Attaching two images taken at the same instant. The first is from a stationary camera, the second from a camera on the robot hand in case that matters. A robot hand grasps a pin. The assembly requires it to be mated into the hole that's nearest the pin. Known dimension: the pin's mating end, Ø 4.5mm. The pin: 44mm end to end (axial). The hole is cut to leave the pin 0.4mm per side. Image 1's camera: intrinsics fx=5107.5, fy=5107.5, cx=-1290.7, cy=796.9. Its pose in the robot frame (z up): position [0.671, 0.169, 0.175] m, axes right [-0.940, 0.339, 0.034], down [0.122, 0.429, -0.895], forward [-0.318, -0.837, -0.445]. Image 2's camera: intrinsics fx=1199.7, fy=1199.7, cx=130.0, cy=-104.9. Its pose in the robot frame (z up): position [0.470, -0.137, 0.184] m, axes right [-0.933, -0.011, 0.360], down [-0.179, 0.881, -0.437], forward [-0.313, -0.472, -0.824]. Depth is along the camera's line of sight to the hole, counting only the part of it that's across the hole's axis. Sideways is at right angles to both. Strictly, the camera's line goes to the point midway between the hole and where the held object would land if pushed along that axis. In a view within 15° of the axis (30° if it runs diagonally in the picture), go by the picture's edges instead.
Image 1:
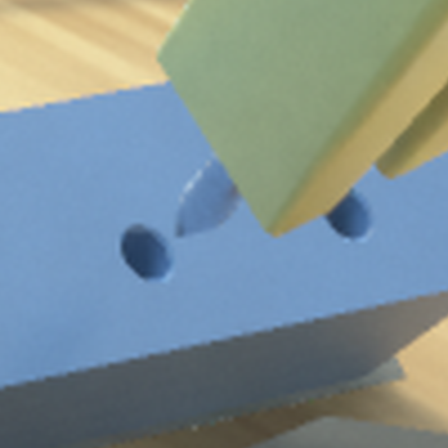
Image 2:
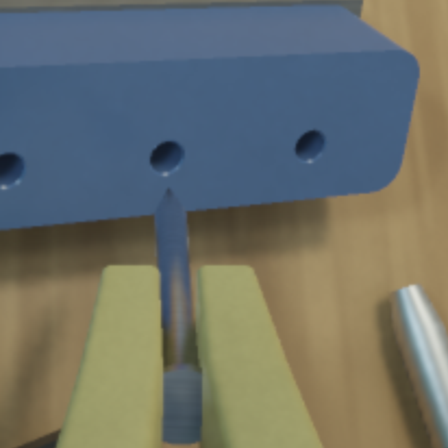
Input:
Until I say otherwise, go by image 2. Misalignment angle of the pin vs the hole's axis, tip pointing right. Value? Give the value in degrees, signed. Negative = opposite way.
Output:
+18
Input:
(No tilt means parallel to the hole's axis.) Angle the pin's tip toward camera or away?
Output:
toward
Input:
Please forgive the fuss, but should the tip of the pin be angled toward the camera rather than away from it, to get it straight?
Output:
Yes
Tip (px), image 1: (180, 234)
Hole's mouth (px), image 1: (147, 253)
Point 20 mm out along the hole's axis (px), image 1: (289, 139)
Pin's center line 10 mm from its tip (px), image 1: (216, 191)
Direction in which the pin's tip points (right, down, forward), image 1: [-0.03, 0.25, 0.97]
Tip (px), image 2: (169, 189)
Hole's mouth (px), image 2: (167, 158)
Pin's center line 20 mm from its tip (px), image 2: (174, 272)
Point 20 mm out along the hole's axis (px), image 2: (226, 229)
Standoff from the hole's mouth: 0.0066 m
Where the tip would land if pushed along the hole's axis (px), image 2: (151, 167)
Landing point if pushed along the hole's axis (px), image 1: (134, 270)
